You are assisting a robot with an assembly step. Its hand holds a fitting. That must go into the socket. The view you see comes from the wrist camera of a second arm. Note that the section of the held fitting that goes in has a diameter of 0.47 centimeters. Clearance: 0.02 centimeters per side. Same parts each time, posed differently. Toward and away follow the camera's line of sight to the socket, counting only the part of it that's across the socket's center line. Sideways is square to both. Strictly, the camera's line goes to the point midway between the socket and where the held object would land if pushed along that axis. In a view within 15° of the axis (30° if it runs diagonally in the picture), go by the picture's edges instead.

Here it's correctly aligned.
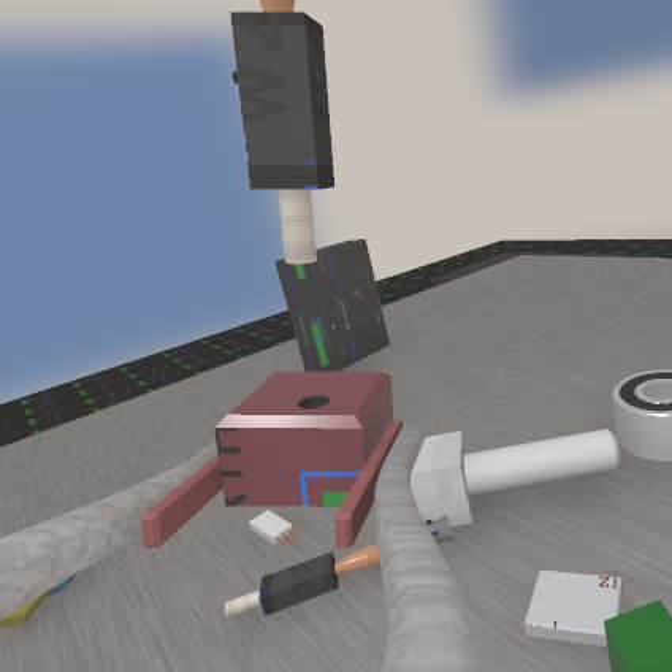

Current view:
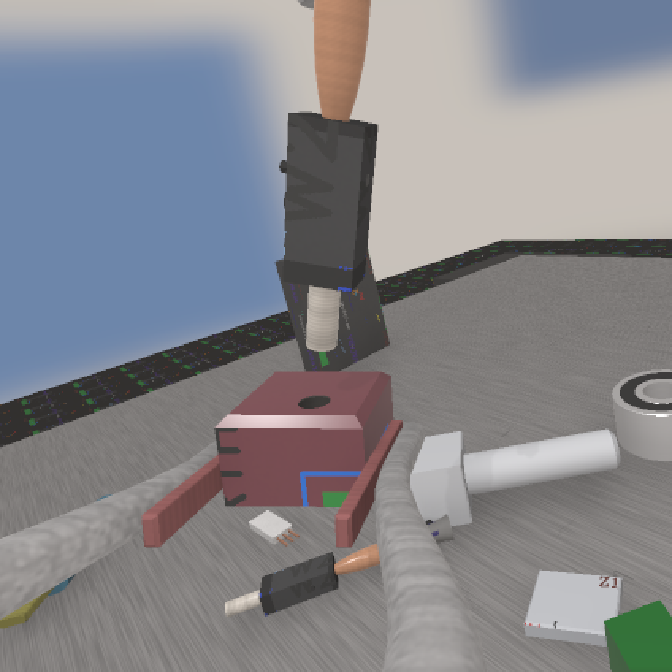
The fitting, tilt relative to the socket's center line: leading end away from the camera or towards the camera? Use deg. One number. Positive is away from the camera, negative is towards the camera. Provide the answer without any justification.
10
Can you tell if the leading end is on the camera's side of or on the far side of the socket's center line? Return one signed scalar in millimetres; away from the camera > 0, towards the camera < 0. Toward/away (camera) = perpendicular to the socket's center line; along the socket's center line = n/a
-3.2
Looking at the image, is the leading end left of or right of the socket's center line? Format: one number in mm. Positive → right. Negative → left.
1.9
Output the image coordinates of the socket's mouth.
(314, 401)

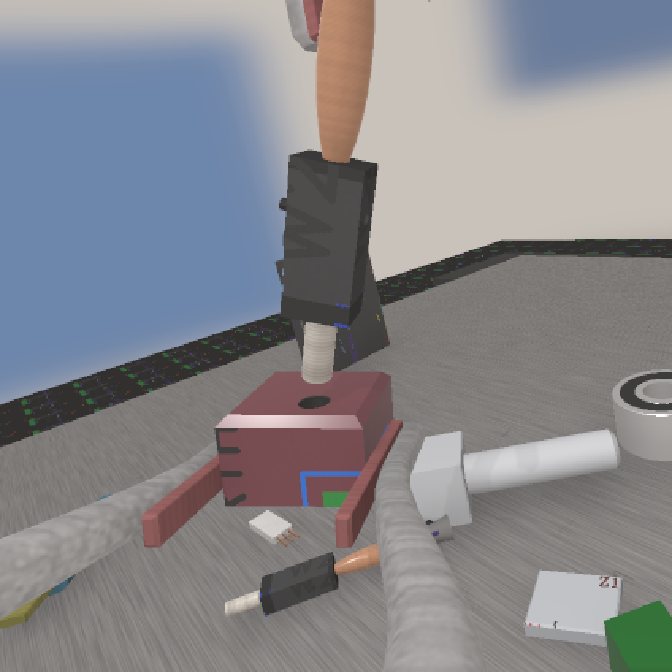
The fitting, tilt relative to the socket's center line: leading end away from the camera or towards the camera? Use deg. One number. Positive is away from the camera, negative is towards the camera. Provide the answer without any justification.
11
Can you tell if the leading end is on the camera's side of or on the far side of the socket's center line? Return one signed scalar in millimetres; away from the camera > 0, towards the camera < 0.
-3.1
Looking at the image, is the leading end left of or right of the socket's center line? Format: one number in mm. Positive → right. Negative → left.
0.8
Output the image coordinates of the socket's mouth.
(314, 401)

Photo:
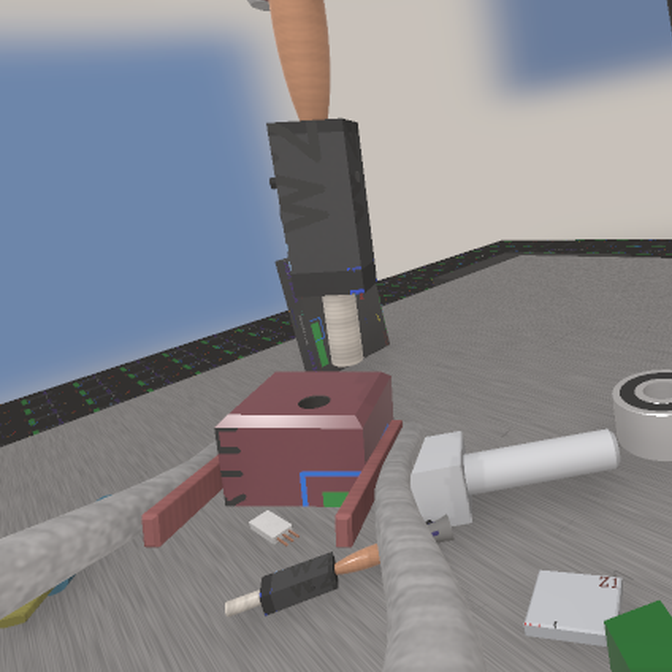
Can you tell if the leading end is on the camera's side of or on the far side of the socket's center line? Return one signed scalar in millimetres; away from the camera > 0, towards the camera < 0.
-8.7
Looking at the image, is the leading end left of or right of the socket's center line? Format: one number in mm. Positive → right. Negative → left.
5.7
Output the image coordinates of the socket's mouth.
(314, 401)

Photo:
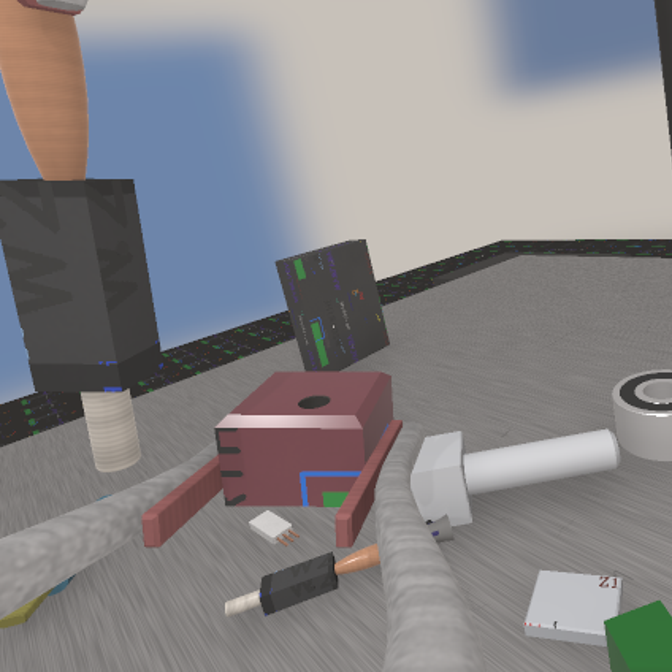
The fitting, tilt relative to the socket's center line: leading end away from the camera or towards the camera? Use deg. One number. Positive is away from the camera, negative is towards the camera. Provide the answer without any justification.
0
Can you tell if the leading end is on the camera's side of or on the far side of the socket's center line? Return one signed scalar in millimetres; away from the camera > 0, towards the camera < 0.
-11.3
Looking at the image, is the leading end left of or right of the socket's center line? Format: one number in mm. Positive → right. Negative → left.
-25.9
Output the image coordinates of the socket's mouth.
(314, 401)

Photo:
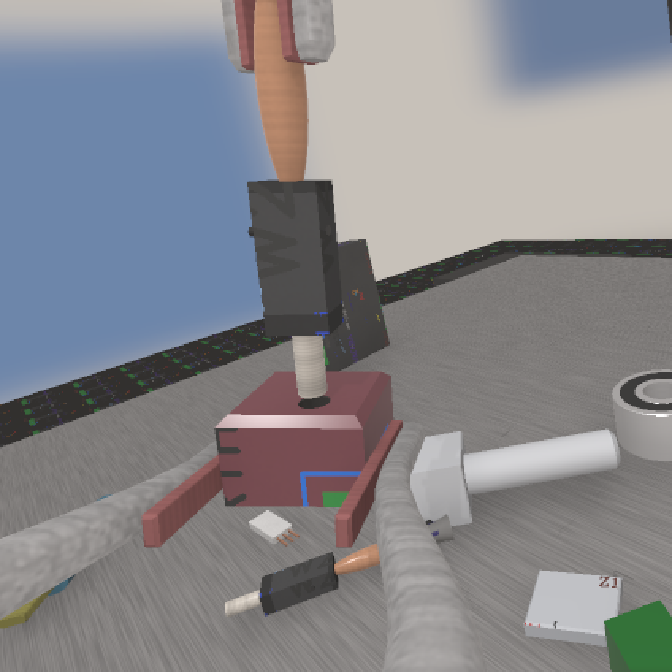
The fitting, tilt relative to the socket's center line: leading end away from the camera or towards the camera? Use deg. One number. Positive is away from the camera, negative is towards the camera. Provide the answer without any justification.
0
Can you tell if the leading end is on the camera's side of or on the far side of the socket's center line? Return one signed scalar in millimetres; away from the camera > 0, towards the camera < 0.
0.1
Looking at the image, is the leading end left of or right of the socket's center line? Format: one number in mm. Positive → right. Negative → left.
-0.1
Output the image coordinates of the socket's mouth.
(314, 401)

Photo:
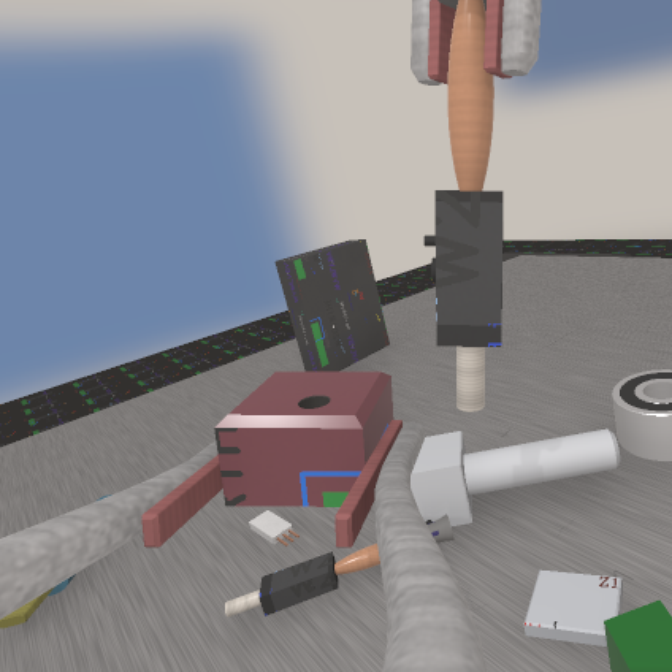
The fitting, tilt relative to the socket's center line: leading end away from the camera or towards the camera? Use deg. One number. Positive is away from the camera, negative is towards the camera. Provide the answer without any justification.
-3
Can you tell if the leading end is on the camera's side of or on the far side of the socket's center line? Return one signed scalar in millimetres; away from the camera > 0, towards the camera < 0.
-8.3
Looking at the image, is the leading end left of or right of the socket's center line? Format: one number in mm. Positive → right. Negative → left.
25.8
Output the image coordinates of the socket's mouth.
(314, 401)
